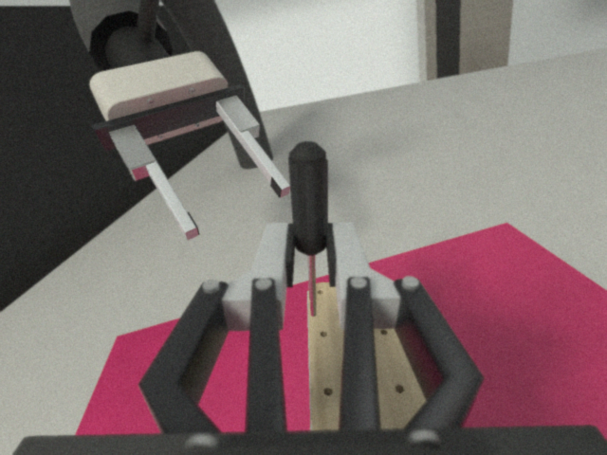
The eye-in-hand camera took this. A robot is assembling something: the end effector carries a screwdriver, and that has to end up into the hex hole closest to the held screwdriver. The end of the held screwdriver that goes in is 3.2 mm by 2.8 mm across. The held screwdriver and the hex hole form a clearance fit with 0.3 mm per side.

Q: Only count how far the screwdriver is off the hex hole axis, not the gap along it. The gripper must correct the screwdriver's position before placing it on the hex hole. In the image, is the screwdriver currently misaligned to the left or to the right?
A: To the left
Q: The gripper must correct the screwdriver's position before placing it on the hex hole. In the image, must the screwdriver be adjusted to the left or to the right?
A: To the right
